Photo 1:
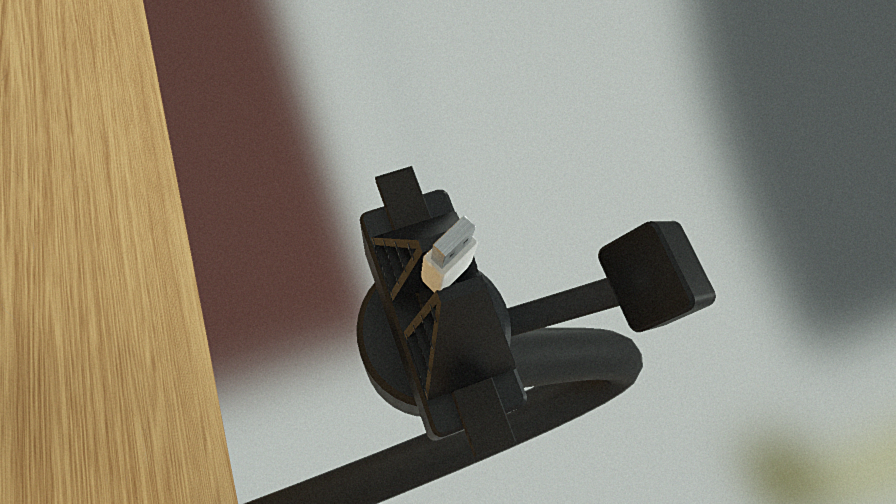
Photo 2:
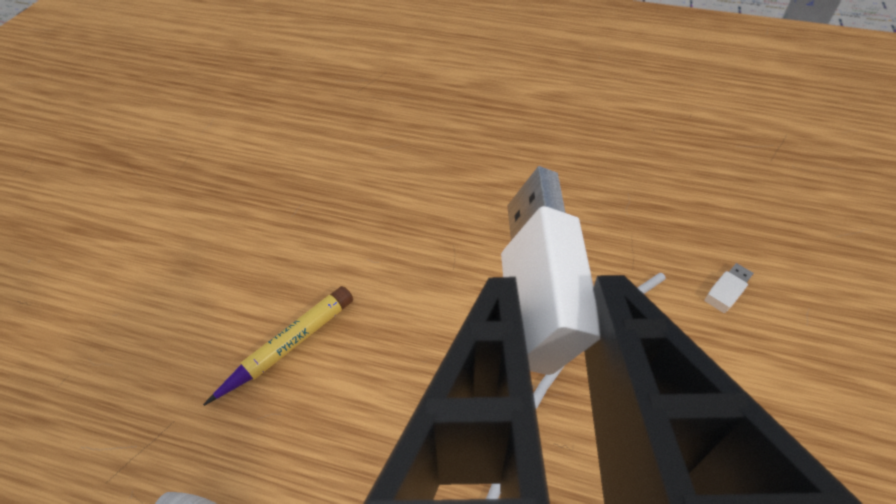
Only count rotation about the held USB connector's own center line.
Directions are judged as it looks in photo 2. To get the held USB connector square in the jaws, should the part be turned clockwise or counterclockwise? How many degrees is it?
counterclockwise, 26°
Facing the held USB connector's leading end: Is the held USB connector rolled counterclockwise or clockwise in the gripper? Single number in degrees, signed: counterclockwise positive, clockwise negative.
+26
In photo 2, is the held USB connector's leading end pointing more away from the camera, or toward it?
away
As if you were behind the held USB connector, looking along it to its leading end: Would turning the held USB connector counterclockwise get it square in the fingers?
yes
